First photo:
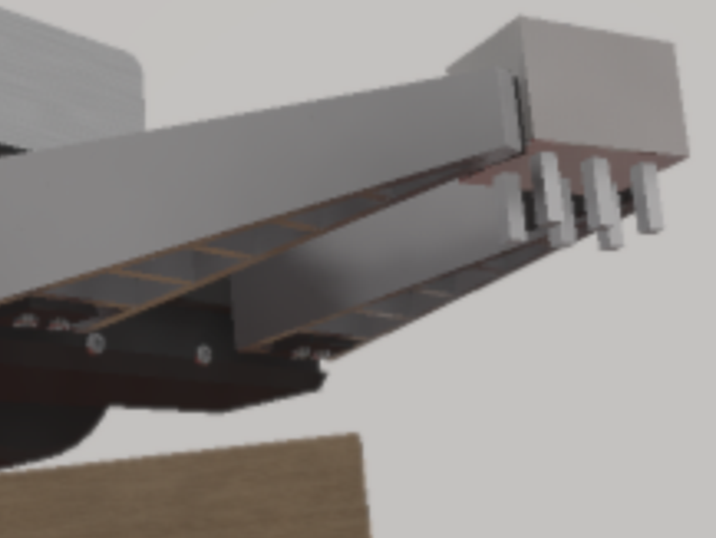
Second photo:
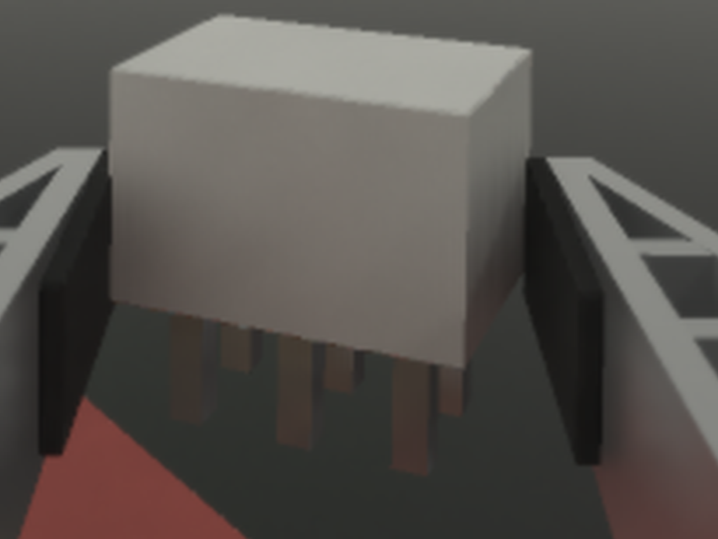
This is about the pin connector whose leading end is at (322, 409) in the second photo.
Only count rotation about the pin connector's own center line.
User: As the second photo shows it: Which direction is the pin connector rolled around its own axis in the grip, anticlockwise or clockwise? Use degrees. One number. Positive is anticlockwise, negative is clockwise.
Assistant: -21

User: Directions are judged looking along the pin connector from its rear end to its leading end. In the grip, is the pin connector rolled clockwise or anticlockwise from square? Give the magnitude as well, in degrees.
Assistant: clockwise, 21°
